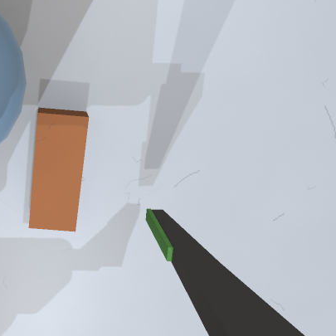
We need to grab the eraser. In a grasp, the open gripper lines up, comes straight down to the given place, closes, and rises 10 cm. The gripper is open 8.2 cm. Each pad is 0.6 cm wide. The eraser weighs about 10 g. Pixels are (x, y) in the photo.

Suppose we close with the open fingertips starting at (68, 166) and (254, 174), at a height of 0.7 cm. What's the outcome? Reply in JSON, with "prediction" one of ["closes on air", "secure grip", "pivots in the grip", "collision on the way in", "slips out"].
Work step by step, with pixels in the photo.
Way in: a finger hits the eraser at (65, 175).
Answer: {"prediction": "collision on the way in"}
